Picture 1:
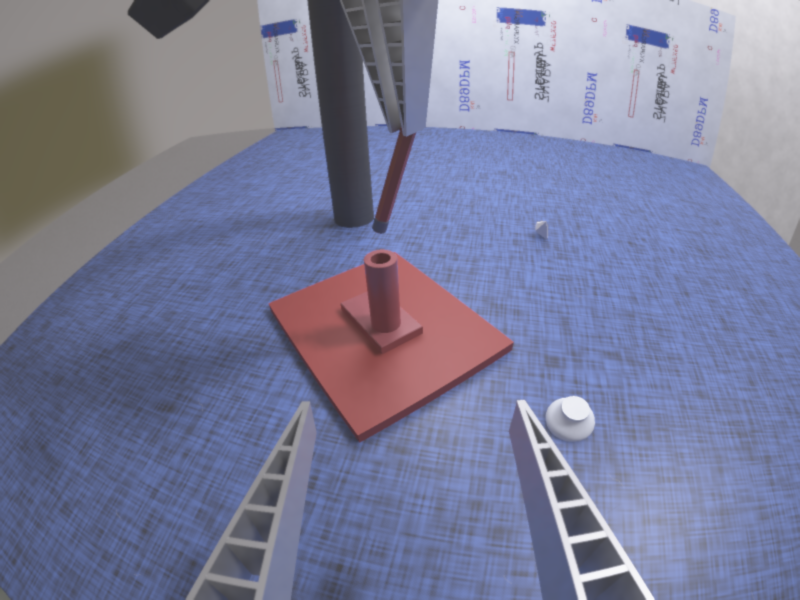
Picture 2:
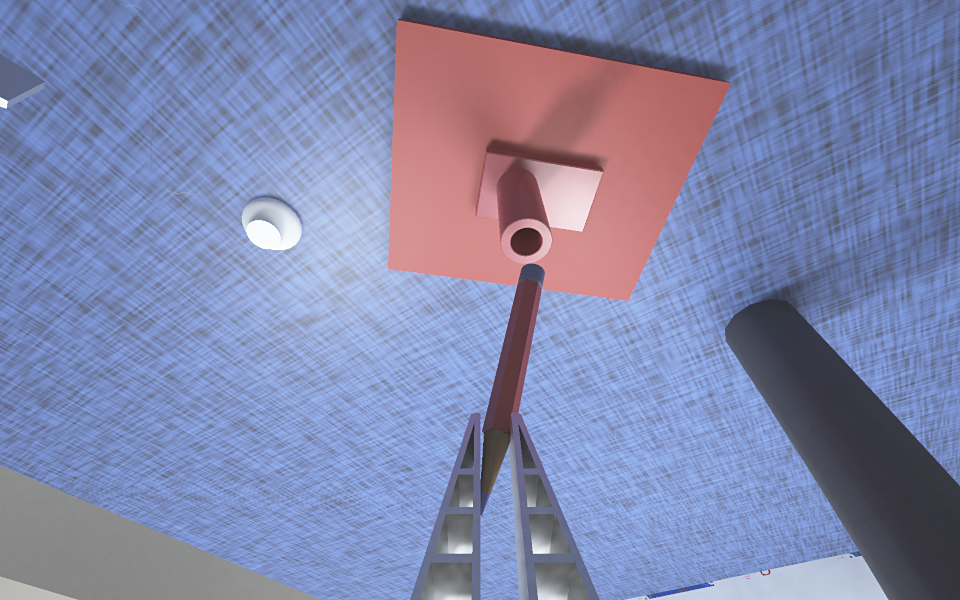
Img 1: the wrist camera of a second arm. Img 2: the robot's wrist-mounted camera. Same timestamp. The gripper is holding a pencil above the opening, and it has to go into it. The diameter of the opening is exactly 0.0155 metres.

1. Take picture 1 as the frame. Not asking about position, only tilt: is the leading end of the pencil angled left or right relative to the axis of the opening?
Left

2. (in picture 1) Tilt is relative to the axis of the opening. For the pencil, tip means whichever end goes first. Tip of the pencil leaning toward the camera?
No

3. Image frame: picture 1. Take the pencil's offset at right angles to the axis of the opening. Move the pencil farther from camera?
No
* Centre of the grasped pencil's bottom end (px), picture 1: (378, 230)
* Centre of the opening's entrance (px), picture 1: (380, 258)
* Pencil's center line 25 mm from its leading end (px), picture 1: (387, 200)
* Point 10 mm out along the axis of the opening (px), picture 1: (379, 246)
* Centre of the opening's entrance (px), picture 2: (526, 242)
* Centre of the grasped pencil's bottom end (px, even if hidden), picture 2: (533, 270)
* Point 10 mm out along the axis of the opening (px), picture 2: (528, 252)
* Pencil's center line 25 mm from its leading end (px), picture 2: (524, 313)
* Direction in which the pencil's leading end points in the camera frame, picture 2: [0.23, -0.74, 0.63]
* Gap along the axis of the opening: 22.7 mm
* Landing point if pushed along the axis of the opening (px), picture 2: (528, 245)
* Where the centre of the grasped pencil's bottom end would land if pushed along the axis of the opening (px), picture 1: (381, 256)

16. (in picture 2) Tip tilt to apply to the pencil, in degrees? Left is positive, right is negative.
+15.6°

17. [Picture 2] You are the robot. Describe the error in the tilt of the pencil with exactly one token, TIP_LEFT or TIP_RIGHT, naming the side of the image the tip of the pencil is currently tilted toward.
TIP_RIGHT
